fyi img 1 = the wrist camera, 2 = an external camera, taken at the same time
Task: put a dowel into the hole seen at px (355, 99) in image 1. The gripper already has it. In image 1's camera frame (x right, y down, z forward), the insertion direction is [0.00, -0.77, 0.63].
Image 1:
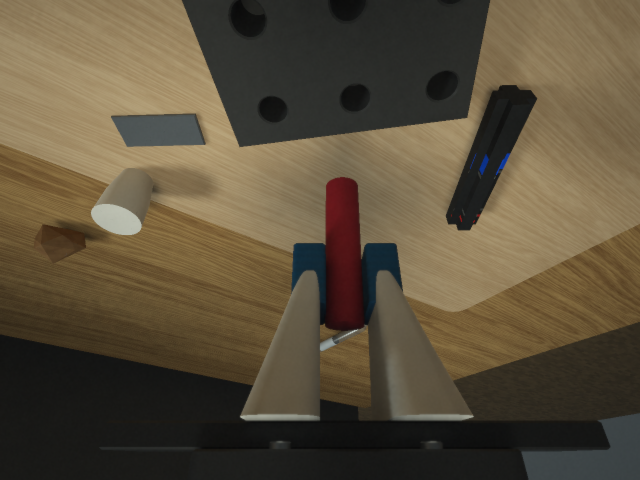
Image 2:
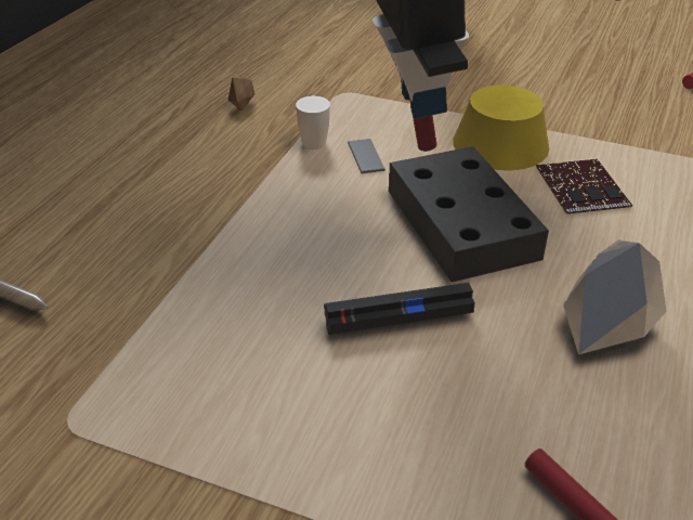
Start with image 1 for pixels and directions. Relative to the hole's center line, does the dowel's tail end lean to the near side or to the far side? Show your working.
Tip at [341, 187]
50 mm back along its center line: [344, 312]
If it were straight, that would be at [347, 299]
The difference has a component of 15.4 px to the far side
At about 1.56 px/mm, that's 15.4 / 1.56 = 9.9 mm
Its tail end leans asin(9.9 / 50) = 11° that way, so its tip points to the near side
Final answer: far side

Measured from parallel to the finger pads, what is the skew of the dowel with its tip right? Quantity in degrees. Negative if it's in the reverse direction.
1

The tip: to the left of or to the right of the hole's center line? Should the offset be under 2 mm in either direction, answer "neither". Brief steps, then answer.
Tip at [341, 187], hole at [355, 99]
Gap along the axis ≈ 41.9 mm
Pushed straight in, it lands at [338, 126]
Its miss has a component of 19.0 px left
Scale that way ≈ 2.22 px/mm
Offset = 19.0 / 2.22 = 8.6 mm
Final answer: left

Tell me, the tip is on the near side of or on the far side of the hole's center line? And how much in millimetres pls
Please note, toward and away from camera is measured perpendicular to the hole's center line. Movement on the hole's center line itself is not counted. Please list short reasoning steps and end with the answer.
Image 1: tip at [341, 187], hole at [355, 99]
Image 2: tip at [427, 145], hole at [445, 202]
Let g be the gap along the axis, d the offset away from image 1's camera, and s the offset to the right in image 1
s ≈ -8.6 mm
In image 1 it looks 30.8 mm out along the axis: 0.49 g + 0.87 d + 0.05 s = 30.8
In image 2 it looks 35.3 mm out along the axis: 0.82 g - 0.26 d - 0.51 s = 35.3
Solving: g = 41.6 mm, d = 12.4 mm
Final answer: far side, 12.4 mm
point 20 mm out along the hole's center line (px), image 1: [358, 125]
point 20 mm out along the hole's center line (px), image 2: [447, 177]
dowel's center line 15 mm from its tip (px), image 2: [424, 126]
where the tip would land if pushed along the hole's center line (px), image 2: [423, 198]
